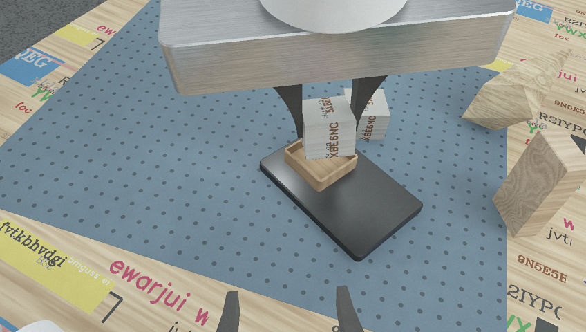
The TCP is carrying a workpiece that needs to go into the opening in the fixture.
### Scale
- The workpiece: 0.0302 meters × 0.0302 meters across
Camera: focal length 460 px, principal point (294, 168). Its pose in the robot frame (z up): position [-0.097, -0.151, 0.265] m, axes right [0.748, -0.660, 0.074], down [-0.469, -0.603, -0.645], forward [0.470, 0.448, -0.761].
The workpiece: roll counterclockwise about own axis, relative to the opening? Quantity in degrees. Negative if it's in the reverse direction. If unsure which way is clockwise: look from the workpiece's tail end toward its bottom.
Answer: -34.6
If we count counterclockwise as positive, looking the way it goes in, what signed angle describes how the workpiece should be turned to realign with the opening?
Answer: 34.6°
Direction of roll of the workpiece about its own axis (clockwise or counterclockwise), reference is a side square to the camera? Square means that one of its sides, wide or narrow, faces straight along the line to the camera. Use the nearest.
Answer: counterclockwise
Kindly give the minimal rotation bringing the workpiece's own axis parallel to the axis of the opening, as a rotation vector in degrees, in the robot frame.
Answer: [14, -3, 0]
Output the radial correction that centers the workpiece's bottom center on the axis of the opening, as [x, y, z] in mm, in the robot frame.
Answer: [4.2, 6.1, 0.0]
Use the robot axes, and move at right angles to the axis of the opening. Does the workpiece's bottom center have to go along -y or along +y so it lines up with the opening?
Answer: +y
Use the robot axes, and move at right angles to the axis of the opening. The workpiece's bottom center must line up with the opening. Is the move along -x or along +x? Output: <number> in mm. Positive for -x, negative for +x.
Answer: -4.2
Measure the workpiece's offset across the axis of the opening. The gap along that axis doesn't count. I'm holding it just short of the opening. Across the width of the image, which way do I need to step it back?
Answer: To the left.
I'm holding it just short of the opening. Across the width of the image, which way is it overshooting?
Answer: To the right.
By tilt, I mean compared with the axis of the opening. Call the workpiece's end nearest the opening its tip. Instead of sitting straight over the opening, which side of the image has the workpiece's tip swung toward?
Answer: Right
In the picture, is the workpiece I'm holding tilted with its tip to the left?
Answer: No
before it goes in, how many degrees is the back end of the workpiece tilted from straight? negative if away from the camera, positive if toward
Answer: -10.9°
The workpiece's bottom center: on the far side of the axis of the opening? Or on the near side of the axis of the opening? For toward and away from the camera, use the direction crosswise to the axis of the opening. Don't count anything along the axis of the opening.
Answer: near side
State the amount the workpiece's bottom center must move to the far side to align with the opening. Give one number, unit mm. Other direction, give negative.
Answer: 7.2
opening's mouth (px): (321, 152)
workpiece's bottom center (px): (326, 144)
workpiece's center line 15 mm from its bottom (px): (326, 124)
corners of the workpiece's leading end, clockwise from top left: (300, 134), (344, 129), (354, 155), (306, 160)
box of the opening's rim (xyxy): [286, 128, 356, 179]
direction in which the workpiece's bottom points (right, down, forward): [0.05, 0.79, 0.61]
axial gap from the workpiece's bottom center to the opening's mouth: 16.3 mm
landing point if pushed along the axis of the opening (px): (323, 161)
